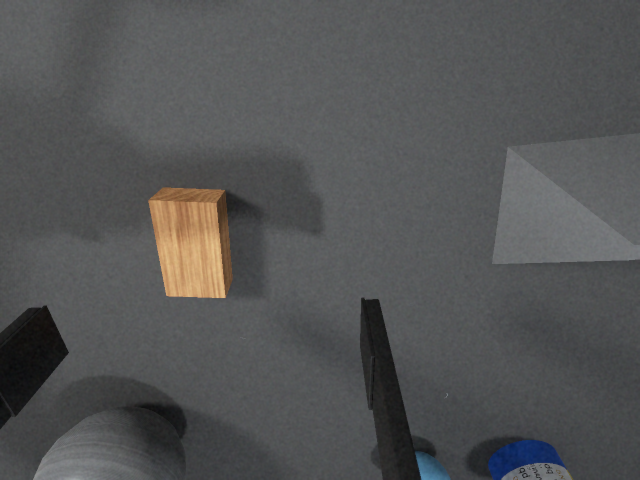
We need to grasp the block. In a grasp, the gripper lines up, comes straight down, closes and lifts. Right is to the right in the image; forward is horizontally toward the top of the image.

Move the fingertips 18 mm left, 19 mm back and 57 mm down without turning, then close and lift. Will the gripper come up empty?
No.

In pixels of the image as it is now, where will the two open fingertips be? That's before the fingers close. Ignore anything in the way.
[111, 279] and [309, 274]
